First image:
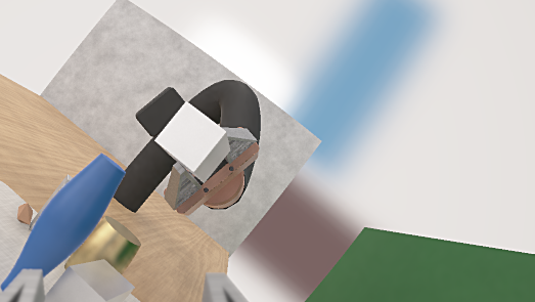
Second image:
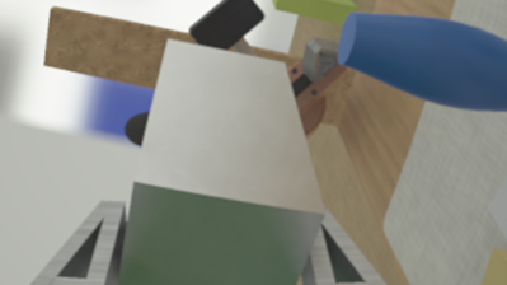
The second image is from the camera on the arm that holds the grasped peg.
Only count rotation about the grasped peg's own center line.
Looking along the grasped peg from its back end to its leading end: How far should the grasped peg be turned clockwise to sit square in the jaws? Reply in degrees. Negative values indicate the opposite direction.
-11
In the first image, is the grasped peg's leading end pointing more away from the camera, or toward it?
Toward
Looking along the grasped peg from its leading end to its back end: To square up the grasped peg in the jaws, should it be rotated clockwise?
Yes
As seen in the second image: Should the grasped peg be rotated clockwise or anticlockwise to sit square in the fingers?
Anticlockwise
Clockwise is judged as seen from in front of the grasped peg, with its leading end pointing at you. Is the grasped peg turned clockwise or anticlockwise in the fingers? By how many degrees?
11 degrees anticlockwise
